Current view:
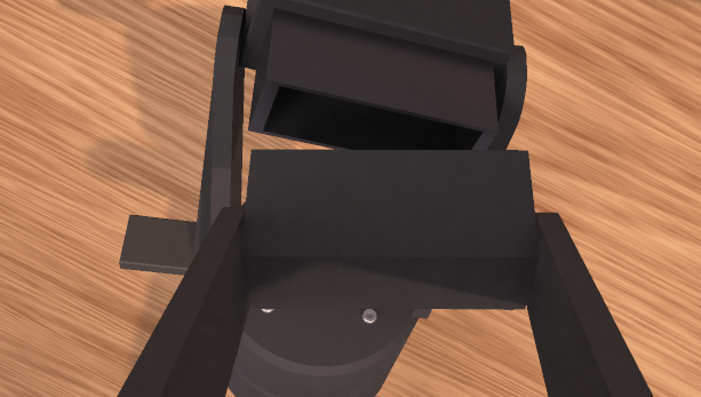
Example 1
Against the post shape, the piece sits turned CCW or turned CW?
CCW
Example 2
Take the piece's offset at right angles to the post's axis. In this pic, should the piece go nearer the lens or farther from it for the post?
Nearer
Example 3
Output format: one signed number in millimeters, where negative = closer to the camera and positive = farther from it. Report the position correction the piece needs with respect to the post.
-1.8
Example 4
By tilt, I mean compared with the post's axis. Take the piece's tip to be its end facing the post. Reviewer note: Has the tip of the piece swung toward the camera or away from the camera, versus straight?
The tip has swung 2° toward the camera.
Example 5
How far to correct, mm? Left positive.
3.6 mm
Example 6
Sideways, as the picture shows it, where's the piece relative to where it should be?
Too far right
